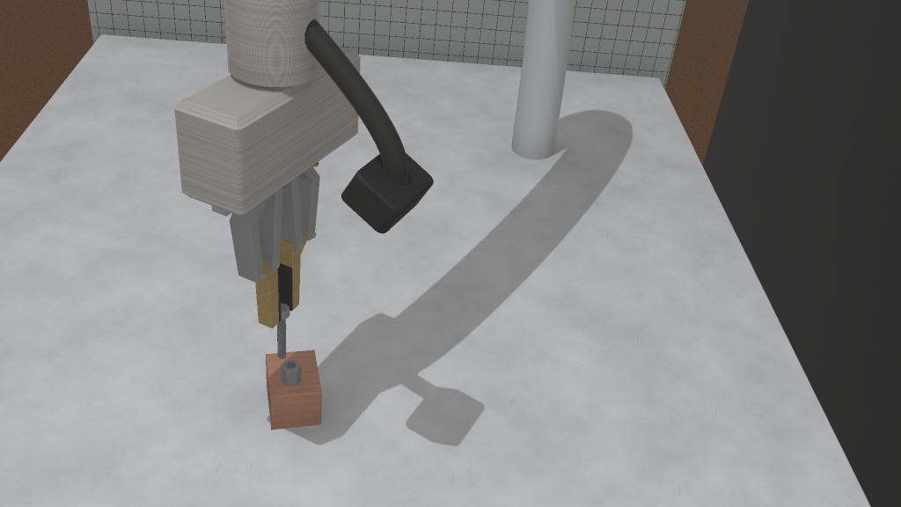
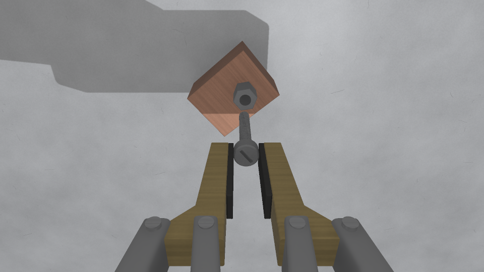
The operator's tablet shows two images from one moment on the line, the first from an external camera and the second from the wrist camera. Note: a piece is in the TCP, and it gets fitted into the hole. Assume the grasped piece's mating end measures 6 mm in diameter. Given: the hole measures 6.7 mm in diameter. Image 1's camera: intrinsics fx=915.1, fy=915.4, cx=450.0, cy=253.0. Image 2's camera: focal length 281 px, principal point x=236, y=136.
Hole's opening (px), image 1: x=291, y=365
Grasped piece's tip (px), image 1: x=282, y=356
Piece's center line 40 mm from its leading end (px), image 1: x=281, y=311
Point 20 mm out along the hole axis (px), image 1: x=290, y=343
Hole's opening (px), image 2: x=245, y=100
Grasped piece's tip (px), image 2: x=244, y=115
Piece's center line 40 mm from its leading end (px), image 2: x=246, y=152
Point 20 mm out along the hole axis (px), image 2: x=246, y=114
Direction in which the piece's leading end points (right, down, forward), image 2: [0.00, -0.48, 0.88]
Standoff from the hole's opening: 4.0 mm
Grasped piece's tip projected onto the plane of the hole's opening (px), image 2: x=243, y=113
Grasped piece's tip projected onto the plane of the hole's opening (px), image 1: x=282, y=360
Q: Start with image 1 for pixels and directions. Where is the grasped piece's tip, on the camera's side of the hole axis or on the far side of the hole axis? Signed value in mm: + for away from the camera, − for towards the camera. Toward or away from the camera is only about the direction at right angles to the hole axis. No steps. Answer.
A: 5.2
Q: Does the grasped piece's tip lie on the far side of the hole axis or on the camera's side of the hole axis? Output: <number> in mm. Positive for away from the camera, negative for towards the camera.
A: 5.2
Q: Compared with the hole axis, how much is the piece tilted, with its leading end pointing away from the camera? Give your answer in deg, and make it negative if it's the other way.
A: 0
